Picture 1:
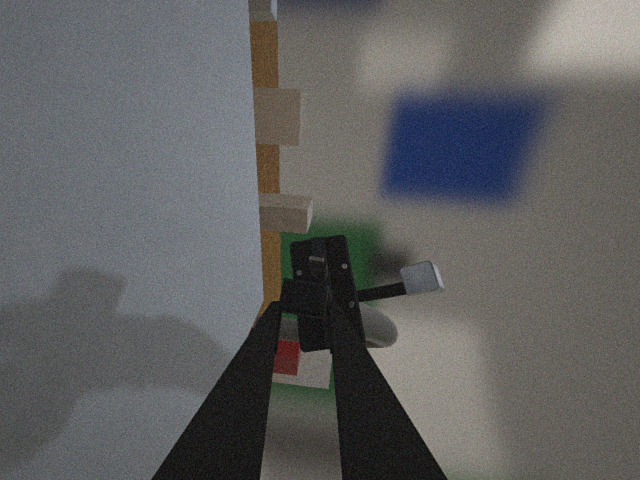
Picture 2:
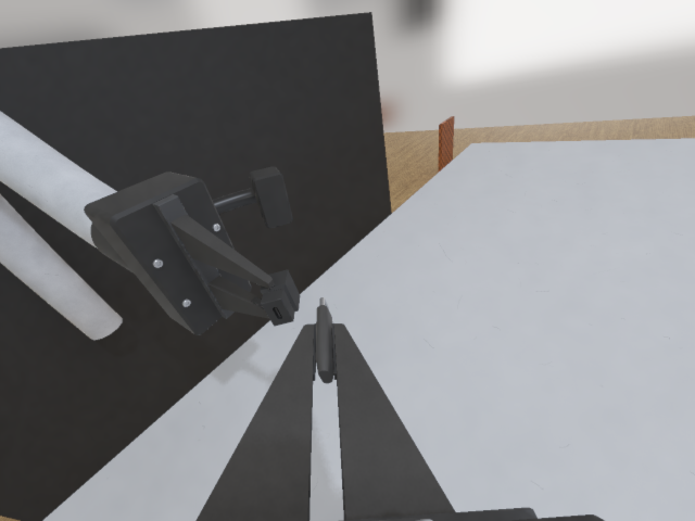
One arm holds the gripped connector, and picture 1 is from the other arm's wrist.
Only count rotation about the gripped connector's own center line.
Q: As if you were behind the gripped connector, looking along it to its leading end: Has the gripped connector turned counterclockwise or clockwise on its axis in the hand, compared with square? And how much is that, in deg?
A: counterclockwise, 19°

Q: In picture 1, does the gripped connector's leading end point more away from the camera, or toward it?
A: toward
